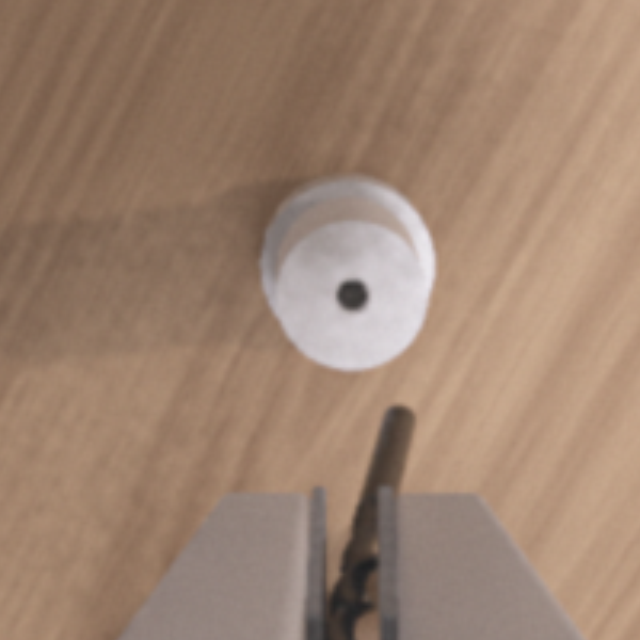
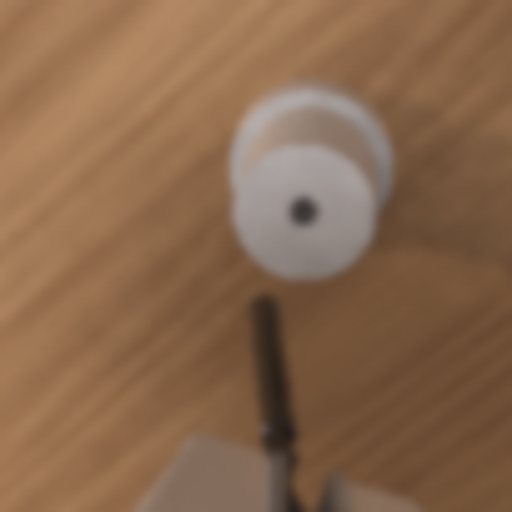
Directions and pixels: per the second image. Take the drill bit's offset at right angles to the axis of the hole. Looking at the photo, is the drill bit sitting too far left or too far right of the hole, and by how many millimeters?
Too far left, 2.7 mm
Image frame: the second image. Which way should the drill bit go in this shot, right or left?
It should go right.
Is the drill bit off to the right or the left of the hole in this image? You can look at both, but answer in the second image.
The left
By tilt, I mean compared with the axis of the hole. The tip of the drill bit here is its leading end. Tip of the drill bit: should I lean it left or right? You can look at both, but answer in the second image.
Right.
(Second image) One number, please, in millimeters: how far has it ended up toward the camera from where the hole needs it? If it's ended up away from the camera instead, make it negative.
+3.9 mm
